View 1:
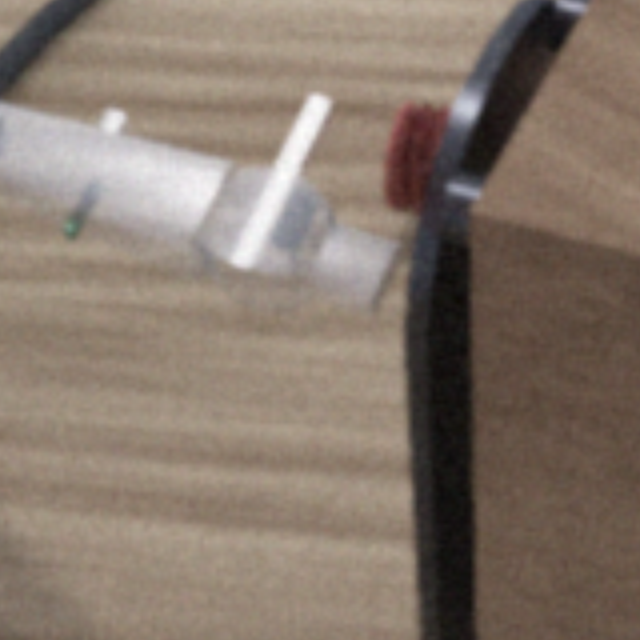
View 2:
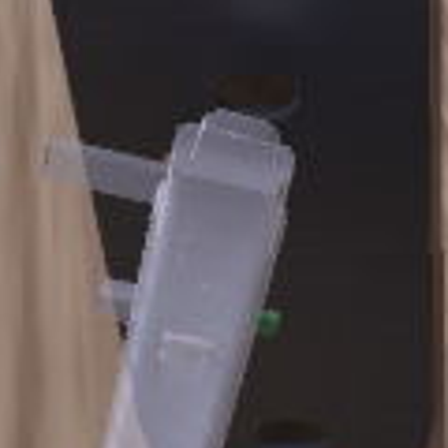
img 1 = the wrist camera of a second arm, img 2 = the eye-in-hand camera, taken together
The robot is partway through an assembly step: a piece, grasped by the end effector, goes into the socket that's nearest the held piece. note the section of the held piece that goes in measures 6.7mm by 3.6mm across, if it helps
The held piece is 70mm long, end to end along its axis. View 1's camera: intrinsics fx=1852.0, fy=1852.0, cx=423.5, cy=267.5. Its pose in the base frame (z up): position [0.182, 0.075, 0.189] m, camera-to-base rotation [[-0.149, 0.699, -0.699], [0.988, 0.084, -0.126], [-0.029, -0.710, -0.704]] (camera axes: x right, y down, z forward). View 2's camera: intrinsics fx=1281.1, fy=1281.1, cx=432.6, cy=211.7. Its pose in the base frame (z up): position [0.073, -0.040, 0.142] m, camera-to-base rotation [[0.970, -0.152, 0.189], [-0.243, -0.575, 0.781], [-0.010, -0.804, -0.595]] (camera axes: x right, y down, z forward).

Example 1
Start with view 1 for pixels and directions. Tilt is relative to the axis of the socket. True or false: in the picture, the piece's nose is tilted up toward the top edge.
False
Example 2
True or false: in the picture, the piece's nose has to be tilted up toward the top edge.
True
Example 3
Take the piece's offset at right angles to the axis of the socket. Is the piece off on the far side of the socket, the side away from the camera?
No
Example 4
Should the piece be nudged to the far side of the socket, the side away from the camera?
Yes
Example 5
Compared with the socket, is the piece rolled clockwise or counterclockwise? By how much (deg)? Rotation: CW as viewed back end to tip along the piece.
clockwise, 17 deg
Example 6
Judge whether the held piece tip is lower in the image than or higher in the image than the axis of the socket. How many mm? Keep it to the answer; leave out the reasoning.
higher, 1.2 mm
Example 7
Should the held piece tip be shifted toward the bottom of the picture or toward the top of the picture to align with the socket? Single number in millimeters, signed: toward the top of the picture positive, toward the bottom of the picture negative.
-1.2
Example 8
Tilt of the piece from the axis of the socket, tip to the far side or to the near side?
far side
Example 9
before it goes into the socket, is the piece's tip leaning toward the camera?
no
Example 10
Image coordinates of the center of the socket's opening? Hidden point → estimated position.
(487, 323)
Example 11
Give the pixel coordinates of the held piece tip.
(386, 280)
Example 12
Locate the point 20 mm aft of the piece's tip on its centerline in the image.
(164, 205)
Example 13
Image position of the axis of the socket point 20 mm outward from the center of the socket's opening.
(263, 262)
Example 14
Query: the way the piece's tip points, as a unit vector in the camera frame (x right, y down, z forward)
[0.93, 0.31, -0.20]
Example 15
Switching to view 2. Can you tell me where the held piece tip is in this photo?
(240, 132)
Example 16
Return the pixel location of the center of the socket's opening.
(254, 95)
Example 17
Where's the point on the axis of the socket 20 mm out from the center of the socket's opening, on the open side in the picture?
(226, 228)
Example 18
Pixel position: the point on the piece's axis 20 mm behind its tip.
(209, 258)
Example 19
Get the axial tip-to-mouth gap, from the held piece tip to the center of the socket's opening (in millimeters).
8.8 mm
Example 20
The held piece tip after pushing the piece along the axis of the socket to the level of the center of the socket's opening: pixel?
(251, 79)
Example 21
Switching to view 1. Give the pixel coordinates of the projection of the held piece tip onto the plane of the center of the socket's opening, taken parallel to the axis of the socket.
(487, 308)
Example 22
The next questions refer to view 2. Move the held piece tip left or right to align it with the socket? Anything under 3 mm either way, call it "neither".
neither
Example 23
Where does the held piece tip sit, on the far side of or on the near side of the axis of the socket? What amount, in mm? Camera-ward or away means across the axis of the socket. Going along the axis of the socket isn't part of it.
near side, 1.7 mm
